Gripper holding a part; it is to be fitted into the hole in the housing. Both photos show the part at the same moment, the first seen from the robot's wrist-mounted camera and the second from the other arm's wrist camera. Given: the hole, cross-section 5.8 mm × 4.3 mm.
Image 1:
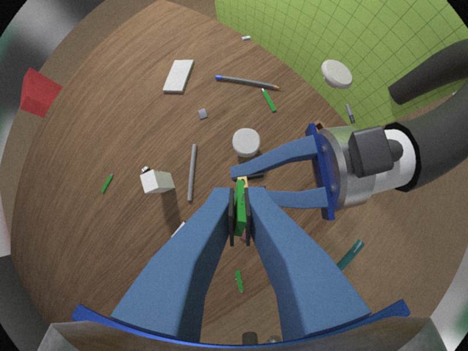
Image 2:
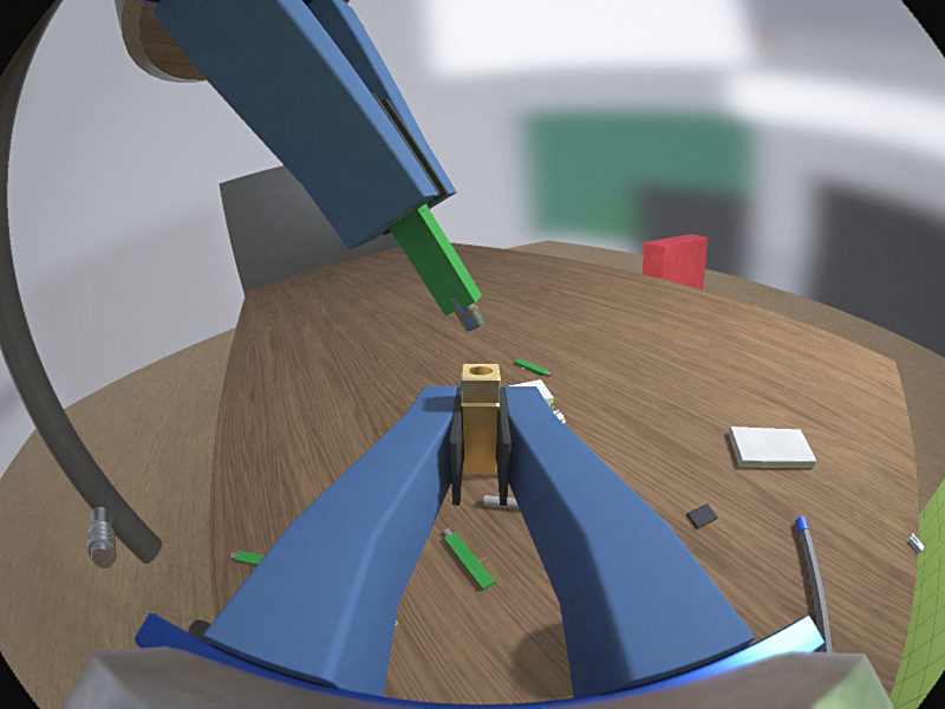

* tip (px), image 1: [239, 182]
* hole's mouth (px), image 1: [242, 182]
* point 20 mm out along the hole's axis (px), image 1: [242, 178]
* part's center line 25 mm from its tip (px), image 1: [239, 199]
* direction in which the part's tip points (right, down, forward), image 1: [0.00, -0.38, 0.93]
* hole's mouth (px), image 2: [480, 370]
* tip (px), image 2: [475, 326]
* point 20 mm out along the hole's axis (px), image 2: [480, 287]
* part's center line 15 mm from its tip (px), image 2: [441, 270]
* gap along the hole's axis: 10.2 mm
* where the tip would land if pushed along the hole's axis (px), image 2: [476, 365]
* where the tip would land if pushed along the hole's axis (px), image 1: [239, 184]
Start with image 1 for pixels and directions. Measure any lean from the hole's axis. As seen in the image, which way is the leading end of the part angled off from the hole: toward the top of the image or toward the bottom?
top
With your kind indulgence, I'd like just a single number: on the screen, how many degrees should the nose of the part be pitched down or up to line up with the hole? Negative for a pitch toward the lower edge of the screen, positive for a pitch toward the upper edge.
-30°
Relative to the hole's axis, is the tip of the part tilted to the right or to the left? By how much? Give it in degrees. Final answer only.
2° left
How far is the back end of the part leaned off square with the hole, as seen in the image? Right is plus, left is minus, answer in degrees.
2°
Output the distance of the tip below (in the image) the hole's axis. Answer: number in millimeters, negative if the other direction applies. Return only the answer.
1.4
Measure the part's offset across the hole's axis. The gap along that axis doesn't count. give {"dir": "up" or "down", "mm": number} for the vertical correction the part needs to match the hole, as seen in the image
{"dir": "up", "mm": 1.4}
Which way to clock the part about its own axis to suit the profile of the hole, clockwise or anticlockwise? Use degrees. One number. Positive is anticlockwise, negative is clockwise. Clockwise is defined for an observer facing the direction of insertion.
23
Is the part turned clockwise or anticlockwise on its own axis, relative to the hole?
clockwise
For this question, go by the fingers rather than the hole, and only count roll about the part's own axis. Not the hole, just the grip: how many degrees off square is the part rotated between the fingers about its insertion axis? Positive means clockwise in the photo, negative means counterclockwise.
15°
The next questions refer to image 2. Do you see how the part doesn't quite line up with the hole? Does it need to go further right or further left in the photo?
It needs to go further right.
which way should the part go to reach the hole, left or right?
right
